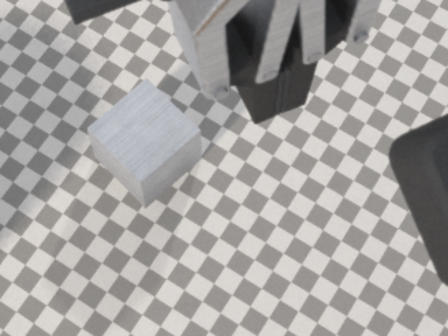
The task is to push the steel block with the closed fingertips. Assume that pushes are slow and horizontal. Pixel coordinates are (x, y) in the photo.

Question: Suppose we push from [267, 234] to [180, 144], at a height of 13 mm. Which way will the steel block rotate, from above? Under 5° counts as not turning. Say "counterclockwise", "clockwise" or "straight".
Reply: counterclockwise
